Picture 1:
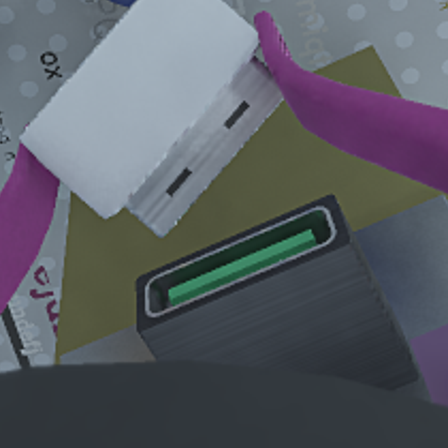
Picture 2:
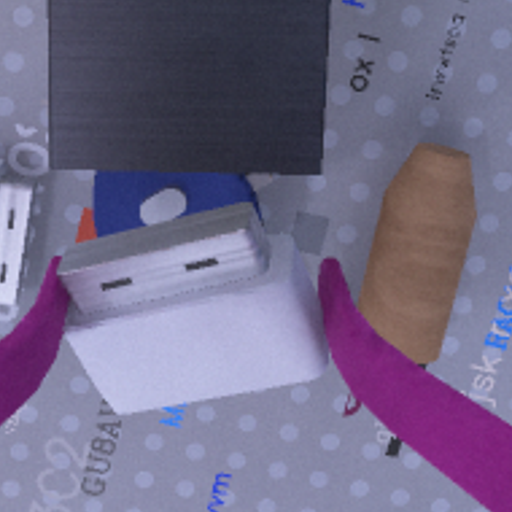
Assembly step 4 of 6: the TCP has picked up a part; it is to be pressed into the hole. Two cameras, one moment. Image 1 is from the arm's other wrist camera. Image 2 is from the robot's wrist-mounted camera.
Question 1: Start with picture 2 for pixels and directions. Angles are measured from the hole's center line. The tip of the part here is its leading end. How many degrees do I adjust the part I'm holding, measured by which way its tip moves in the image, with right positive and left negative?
24°
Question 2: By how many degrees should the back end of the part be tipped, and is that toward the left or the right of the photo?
24°, toward the left.
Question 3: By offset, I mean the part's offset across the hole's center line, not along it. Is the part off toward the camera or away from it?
away
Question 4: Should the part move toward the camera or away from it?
toward
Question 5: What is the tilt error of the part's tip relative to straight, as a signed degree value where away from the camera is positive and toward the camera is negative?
-15°
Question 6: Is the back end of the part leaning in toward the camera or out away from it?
away
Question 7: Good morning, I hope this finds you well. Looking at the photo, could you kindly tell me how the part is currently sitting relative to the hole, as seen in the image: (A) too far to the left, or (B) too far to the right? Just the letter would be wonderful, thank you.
A
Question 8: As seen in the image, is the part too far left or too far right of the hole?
Too far left
